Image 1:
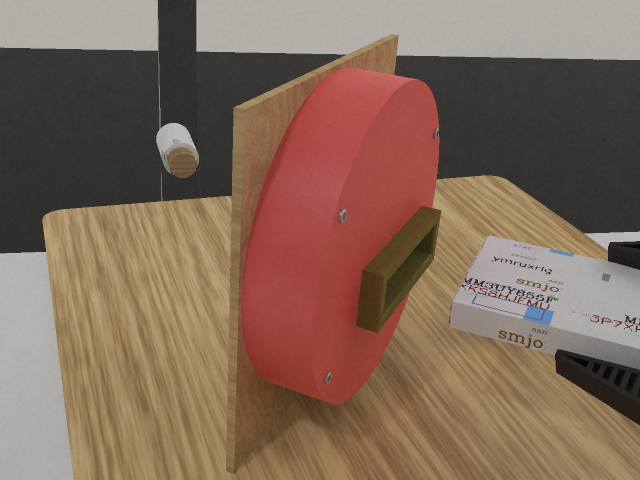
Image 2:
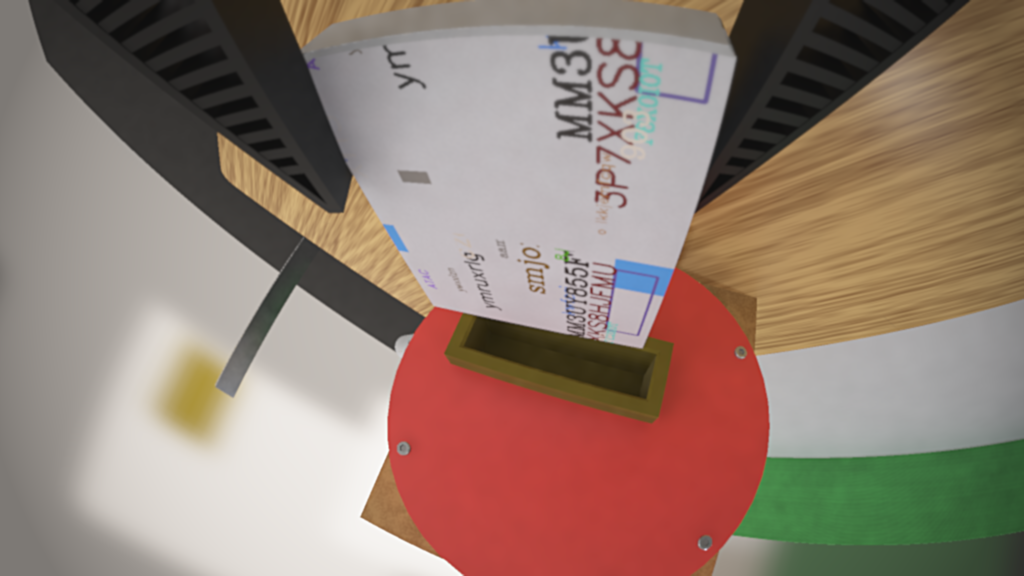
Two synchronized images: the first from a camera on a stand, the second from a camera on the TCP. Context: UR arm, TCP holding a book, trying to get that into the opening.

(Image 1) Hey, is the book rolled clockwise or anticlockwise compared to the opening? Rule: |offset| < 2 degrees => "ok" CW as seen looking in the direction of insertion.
anticlockwise
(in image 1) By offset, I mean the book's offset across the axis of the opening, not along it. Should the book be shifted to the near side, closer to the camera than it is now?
Yes
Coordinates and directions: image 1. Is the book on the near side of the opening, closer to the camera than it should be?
No
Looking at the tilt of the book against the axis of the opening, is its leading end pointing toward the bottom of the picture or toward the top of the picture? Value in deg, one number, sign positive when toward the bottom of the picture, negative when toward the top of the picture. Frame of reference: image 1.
2
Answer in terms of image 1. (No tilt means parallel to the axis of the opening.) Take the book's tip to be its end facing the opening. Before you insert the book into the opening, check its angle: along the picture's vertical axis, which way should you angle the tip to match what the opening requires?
Up
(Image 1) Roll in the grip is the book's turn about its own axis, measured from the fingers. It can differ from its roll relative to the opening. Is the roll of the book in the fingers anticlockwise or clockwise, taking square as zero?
clockwise
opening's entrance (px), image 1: (411, 267)
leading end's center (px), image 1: (468, 277)
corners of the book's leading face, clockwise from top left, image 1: (486, 236), (483, 257), (447, 324), (450, 302)
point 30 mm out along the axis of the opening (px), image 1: (466, 282)
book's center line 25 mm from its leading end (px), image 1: (515, 289)
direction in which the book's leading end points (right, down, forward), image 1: [-0.91, -0.22, 0.35]
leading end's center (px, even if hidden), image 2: (538, 308)
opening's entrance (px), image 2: (559, 350)
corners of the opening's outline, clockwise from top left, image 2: (480, 305), (657, 353), (647, 398), (462, 345)
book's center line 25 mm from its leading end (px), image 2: (531, 267)
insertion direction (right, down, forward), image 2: [0.11, 0.52, 0.84]
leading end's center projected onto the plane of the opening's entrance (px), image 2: (542, 342)
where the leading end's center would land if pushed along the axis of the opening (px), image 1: (416, 263)
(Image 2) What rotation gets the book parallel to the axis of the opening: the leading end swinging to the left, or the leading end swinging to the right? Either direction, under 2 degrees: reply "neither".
neither
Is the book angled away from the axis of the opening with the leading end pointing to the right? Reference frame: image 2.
yes
